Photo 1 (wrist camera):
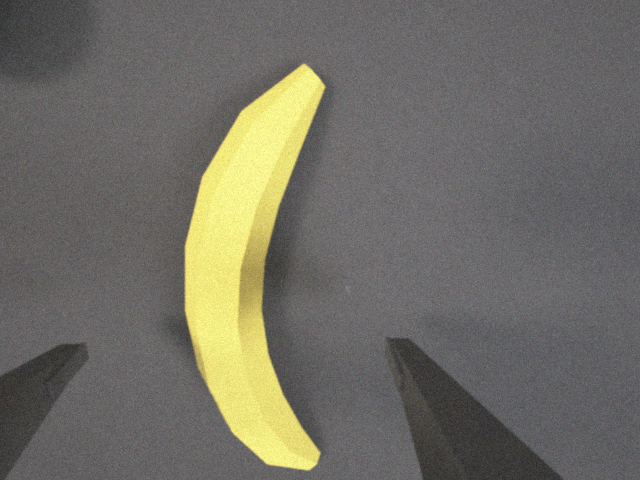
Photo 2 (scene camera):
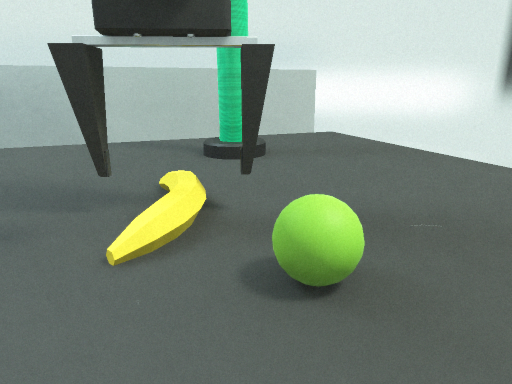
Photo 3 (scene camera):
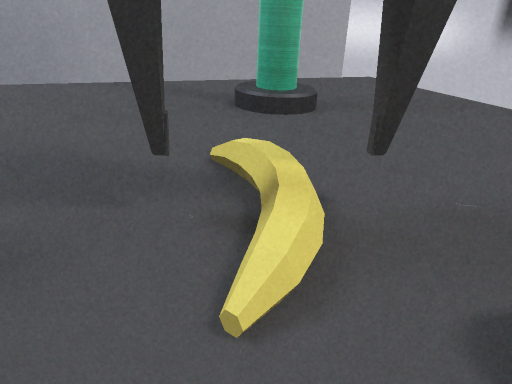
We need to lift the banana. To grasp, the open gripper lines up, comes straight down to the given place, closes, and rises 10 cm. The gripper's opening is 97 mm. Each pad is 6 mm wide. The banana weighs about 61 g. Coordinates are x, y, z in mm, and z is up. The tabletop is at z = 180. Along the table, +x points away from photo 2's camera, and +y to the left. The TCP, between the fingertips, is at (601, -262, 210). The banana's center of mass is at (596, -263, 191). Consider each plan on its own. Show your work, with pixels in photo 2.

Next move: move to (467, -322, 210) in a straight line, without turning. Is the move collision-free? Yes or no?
Path of the gripper's tip: (176, 174) to (255, 252)
Height above the table: 30 mm to 30 mm
After 93 mm, a finger hits the ball at (308, 210).
Answer: No

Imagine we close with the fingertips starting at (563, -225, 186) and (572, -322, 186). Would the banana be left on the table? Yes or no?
Open fingertips: (111, 222) and (255, 217)
Their height above the table: 6 mm
Way in: clear.
The fingers overlap it by 18 mm from their tips.
Width at the pads: 29 mm
Once gripped, the pads press on it about 15° from head-on.
Weight: about 61 g
Center of mass: (177, 200), 30 mm horizontally from the middle of where it's gripped
The pads can hold that.
Answer: No

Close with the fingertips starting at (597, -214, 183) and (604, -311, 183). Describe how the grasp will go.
Open fingertips: (114, 210) and (241, 207)
Their height above the table: 3 mm
Way in: clear.
The fingers overlap it by 21 mm from their tips.
Width at the pads: 27 mm
Once gripped, the pads press on it about 5° from head-on.
Weight: about 61 g
Center of mass: (177, 200), 9 mm horizontally from the middle of where it's gripped
The pads can hold that.
Answer: It's held firmly, and lifts cleanly.

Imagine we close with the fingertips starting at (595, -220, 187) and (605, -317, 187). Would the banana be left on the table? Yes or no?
Open fingertips: (121, 205) and (248, 201)
Their height above the table: 7 mm
Way in: clear.
The fingers overlap it by 17 mm from their tips.
Width at the pads: 27 mm
Once gripped, the pads press on it head-on.
Weight: about 61 g
Center of mass: (177, 200), 7 mm horizontally from the middle of where it's gripped
The pads can hold that.
Answer: No
